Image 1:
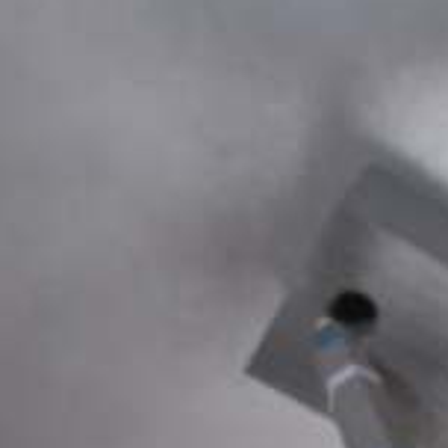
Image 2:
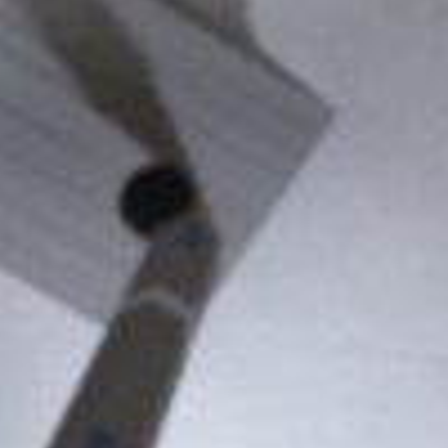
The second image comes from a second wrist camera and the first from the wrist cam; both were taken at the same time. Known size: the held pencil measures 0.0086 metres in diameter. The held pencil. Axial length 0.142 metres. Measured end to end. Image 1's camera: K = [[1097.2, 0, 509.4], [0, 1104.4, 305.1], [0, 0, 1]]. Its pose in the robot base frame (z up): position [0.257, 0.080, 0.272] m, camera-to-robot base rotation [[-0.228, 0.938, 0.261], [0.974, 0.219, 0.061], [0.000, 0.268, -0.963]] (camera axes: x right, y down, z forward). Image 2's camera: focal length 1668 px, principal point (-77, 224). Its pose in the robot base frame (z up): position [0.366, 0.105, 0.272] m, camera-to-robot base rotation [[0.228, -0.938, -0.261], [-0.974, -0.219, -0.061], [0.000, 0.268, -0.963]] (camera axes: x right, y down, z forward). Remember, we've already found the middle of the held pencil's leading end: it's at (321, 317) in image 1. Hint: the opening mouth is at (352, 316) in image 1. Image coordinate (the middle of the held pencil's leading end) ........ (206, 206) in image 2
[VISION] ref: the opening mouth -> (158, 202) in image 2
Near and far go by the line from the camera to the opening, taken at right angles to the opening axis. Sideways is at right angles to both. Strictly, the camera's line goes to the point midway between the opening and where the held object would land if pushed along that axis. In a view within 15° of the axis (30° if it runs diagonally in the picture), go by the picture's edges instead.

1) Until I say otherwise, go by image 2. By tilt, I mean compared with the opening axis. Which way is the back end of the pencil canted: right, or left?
It's canted left.

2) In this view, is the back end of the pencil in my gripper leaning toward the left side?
Yes

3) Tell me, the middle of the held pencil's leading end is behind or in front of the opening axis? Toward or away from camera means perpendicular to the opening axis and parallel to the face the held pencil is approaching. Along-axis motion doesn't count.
behind

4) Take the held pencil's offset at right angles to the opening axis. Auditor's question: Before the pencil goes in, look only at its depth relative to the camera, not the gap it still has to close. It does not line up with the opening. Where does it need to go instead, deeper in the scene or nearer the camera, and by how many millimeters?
Nearer the camera, 3.2 mm
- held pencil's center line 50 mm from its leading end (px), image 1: (358, 402)
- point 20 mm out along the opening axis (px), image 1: (337, 348)
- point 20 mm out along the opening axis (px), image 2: (182, 247)
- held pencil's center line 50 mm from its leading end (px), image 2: (147, 343)
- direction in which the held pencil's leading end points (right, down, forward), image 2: [0.27, -0.28, 0.92]
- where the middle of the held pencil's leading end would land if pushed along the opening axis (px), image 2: (204, 204)
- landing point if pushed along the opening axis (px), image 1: (322, 315)

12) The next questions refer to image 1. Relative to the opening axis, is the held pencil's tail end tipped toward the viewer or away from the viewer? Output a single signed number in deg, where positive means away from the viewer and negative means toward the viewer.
-9

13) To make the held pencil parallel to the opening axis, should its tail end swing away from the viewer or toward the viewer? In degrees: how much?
away, 9°
